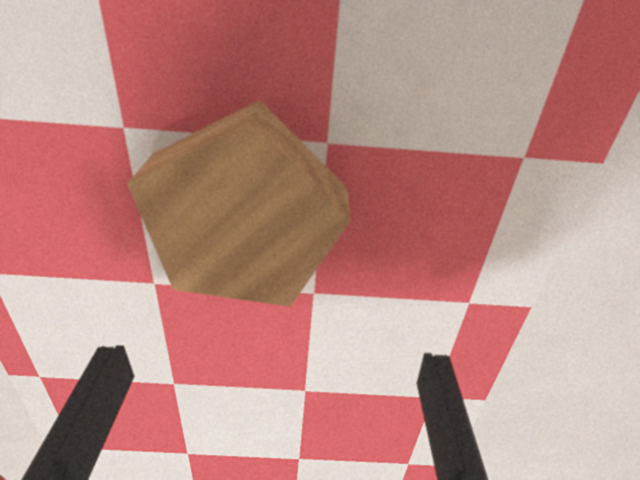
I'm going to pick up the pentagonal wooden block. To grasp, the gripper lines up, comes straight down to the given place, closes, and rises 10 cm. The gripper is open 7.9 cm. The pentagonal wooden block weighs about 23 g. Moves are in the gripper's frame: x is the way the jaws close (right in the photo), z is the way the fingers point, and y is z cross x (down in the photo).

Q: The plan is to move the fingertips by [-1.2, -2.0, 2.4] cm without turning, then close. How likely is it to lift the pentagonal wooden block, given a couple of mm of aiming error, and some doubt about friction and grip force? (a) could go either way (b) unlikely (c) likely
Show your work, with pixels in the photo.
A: Open fingertips: [104, 248] and [373, 255]
Their height above the table: 1.1 cm
Way in: clear.
The fingers overlap it by 0.8 cm from their tips.
Width at the pads: 4.5 cm
Once gripped, the pads press on it about 20° from head-on.
Weight: about 23 g
Center of mass: [244, 213], 1.2 cm horizontally from the middle of where it's gripped
The pads can hold that.
Answer: c

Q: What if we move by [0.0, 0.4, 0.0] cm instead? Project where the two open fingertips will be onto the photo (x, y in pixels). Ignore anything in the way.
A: [134, 370] and [416, 377]

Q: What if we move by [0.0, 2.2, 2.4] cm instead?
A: [171, 345] and [396, 351]

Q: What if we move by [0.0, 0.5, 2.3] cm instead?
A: [160, 313] and [401, 320]

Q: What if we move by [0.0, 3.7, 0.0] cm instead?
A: [157, 436] and [400, 442]

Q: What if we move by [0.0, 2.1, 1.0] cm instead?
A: [156, 379] and [403, 385]
